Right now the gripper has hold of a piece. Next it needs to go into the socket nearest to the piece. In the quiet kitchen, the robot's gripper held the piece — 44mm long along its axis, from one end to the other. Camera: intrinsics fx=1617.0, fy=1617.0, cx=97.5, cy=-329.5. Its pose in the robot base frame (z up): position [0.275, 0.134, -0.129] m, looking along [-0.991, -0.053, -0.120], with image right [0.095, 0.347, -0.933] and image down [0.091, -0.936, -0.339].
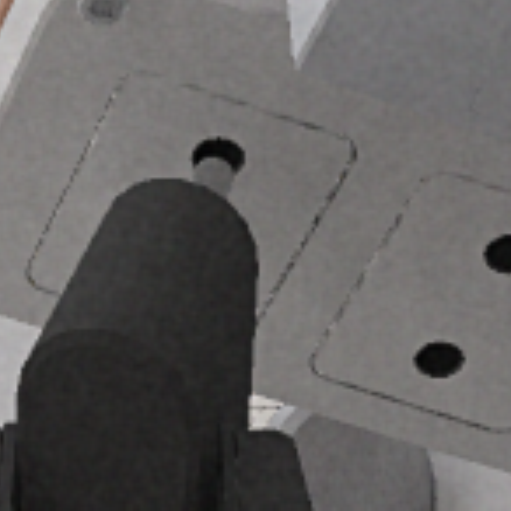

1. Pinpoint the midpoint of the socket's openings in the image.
[187, 215]

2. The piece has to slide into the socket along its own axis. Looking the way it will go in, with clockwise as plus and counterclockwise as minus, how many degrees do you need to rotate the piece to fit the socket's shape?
+21°

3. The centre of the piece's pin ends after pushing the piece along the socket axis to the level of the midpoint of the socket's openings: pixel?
[209, 179]

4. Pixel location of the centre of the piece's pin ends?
[211, 251]

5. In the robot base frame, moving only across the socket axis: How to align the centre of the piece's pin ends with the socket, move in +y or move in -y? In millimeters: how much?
6 mm -y

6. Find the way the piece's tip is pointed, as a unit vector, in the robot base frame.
[-0.92, 0.23, -0.31]

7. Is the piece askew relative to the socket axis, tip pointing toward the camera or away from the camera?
away

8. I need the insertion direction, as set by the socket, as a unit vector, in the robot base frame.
[-0.93, 0.37, 0.00]

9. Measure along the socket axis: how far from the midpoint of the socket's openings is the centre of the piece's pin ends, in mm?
11 mm

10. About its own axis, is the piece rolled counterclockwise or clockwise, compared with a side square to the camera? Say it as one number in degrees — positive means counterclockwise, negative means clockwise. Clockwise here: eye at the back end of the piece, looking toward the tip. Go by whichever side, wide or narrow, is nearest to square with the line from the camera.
17

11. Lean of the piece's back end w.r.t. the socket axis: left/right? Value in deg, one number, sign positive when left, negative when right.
14

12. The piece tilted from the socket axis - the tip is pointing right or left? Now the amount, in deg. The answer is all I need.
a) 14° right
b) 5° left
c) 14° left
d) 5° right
a

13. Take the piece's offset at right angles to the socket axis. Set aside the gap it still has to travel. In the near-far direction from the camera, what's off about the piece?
It's too near the camera.

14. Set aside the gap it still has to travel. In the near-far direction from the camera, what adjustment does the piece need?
Move it farther from the camera.

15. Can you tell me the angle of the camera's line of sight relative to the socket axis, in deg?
44
